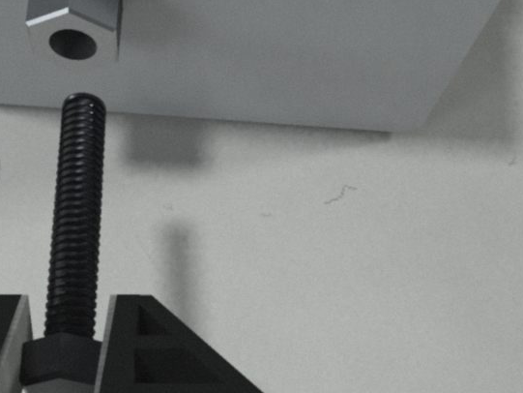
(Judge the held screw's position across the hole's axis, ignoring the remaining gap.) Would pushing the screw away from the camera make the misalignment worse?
No
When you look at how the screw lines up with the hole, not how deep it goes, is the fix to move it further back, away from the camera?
Yes
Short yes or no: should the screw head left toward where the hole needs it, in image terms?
Yes
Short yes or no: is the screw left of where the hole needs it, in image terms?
No
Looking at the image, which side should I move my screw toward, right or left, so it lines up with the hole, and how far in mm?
Left, 2.4 mm
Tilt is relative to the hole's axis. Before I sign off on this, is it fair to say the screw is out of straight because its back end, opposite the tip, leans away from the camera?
No
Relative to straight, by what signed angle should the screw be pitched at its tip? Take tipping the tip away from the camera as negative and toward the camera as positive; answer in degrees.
+9.7°
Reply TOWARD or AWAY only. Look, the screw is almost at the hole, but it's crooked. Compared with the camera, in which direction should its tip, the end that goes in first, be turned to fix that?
TOWARD
